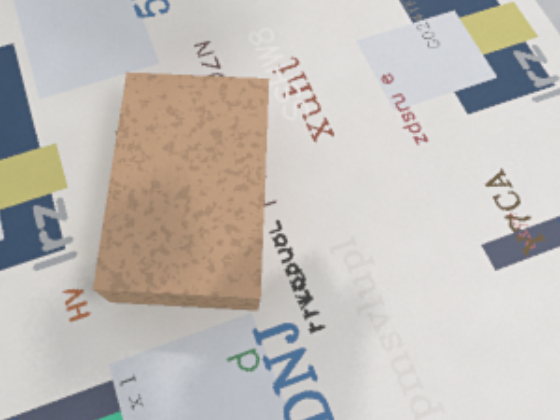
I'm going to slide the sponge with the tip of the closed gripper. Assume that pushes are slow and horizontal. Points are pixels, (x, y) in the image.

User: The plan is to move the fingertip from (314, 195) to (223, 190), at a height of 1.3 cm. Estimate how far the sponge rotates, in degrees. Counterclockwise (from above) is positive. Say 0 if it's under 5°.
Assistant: 0
